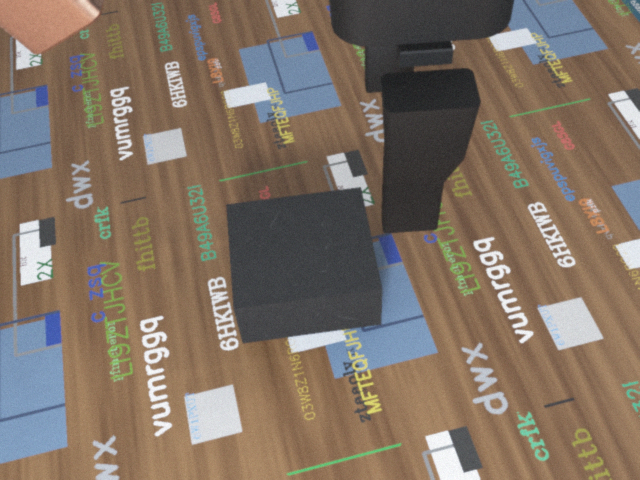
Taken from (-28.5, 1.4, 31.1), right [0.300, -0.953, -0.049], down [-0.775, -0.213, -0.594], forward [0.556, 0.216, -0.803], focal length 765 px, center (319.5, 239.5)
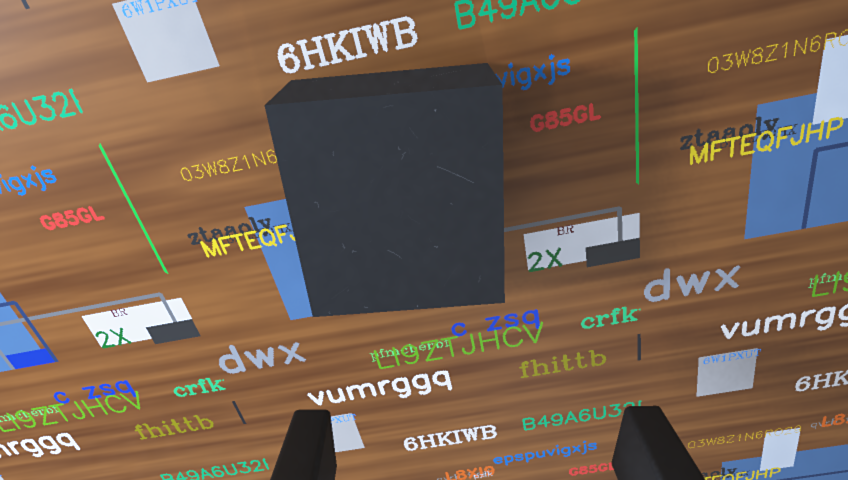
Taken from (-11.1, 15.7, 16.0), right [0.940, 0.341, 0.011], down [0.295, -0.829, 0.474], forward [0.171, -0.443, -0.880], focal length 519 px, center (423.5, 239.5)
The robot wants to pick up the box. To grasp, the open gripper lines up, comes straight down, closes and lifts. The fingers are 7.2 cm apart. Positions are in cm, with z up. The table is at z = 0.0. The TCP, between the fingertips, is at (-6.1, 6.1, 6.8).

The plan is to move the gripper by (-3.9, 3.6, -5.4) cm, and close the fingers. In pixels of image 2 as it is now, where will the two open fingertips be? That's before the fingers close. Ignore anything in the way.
(266, 187) and (505, 185)

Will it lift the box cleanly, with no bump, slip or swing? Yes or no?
Yes
